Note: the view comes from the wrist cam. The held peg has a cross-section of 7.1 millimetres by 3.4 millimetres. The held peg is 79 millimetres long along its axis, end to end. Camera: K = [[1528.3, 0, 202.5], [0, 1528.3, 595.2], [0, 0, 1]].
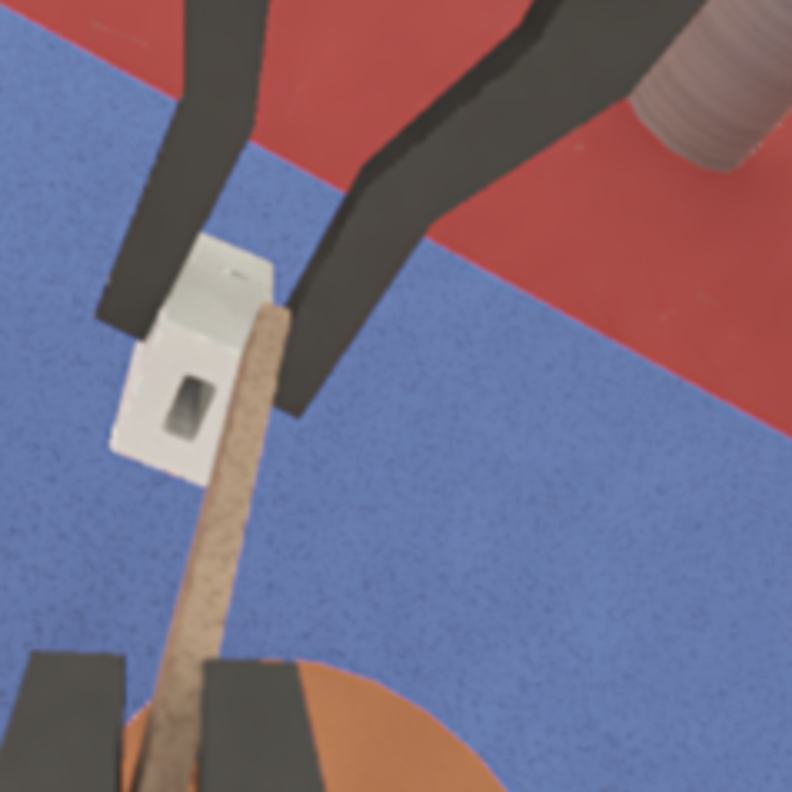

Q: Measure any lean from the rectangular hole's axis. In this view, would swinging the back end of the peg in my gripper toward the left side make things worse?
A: Yes

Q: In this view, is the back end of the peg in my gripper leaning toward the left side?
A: Yes

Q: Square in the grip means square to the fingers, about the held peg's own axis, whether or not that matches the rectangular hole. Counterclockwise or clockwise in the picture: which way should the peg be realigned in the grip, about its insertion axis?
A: counterclockwise

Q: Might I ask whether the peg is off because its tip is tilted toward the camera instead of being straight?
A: Yes

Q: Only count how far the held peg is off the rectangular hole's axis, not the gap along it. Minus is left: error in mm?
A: 7.7 mm

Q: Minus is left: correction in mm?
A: -7.7 mm

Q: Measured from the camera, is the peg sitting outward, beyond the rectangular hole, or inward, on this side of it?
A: Inward

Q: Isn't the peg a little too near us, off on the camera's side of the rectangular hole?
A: Yes
